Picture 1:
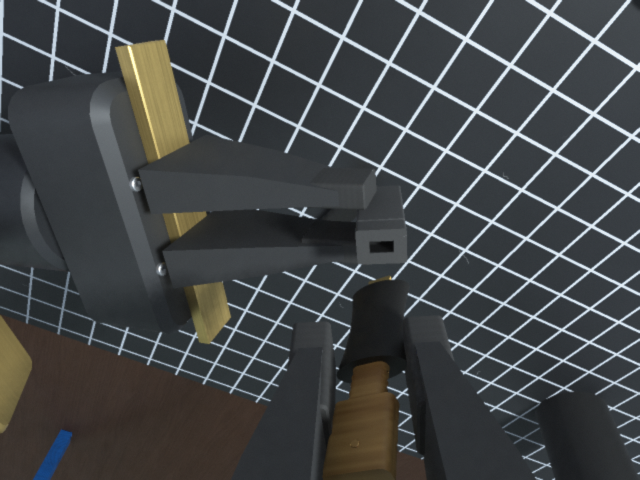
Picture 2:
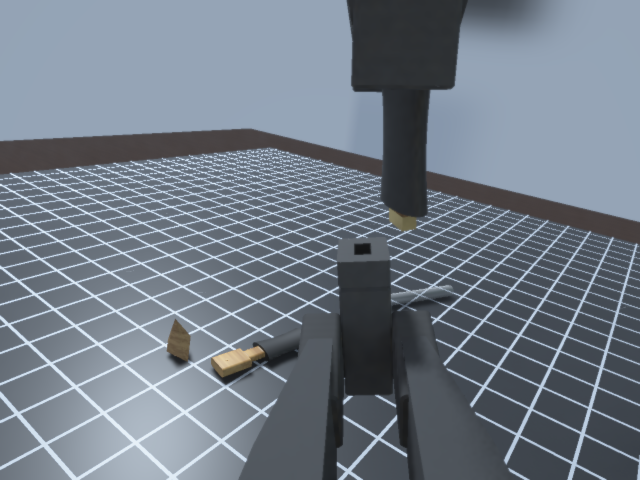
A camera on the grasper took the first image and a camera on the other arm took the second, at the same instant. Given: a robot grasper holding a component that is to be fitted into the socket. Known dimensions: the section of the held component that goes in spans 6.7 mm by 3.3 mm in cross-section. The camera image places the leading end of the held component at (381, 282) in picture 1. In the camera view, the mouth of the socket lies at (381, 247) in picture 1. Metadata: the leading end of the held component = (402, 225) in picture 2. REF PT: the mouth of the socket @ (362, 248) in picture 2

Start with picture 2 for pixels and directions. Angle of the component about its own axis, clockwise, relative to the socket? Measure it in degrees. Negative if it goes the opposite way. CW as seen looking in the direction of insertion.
-21
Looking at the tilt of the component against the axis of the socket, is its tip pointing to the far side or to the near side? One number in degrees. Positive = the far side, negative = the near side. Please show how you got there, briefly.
If it were straight, the component would be seen about 72° from end-on
It's seen about 67° from end-on
Its tail end leans 72 - 67 = 5° to the near side, so its tip points to the far side
=> 5
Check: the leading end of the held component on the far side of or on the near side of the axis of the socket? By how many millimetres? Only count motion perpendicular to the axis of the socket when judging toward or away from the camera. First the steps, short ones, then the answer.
Picture 2: tip at (402, 225), socket at (362, 248)
Picture 1: tip at (381, 282), socket at (381, 247)
Let g be the gap along the axis, d the offset away from picture 2's camera, and s the offset to the right in picture 2
s ≈ 8.9 mm
In picture 2 it looks 4.8 mm out along the axis: 0.93 g + 0.36 d - 0.02 s = 4.8
In picture 1 it looks -0.4 mm across the axis (right is positive): 1.0 d - 0.04 s = -0.4
Solving: g = 5.4 mm, d = 0.0 mm
=> 0.0 mm
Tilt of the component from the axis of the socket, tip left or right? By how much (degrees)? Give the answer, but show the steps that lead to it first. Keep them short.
Tip at (402, 225)
20 mm back along its center line: (404, 134)
If it were straight, that would be at (401, 133)
The difference has a component of 2.4 px right
At about 4.97 px/mm, that's 2.4 / 4.97 = 0.5 mm
Its tail end leans asin(0.5 / 20) = 1° that way, so its tip points left
=> left, 1 deg
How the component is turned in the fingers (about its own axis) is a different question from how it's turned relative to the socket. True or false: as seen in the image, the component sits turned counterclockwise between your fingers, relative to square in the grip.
True
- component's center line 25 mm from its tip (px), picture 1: (374, 340)
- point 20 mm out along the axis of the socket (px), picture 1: (382, 284)
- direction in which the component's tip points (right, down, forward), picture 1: [0.18, -0.49, 0.85]
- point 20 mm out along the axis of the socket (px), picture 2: (359, 161)
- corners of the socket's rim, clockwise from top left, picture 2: (354, 243), (370, 243), (371, 254), (354, 254)
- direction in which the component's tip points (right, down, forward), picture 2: [0.06, 0.91, 0.42]
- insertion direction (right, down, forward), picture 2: [0.07, 0.94, 0.34]
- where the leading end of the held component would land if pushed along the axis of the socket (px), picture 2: (402, 247)
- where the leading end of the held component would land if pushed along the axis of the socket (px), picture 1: (381, 273)
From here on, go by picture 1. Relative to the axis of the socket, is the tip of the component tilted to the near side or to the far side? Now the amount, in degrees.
near side, 1 deg
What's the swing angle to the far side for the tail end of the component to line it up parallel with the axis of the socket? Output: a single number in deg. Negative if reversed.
-1
